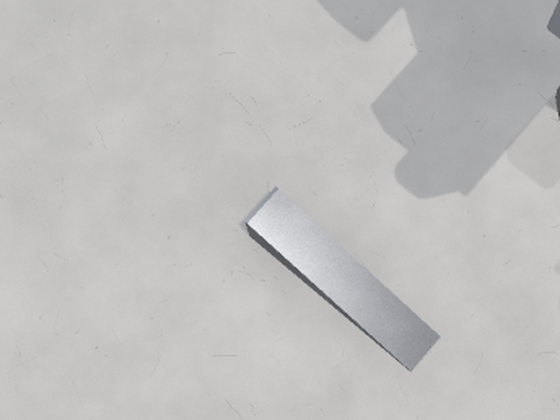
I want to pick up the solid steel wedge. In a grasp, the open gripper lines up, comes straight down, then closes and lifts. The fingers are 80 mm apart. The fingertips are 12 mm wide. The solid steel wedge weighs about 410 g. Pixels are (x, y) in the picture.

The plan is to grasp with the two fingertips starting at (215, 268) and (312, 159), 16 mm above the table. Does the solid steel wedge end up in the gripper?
Yes.
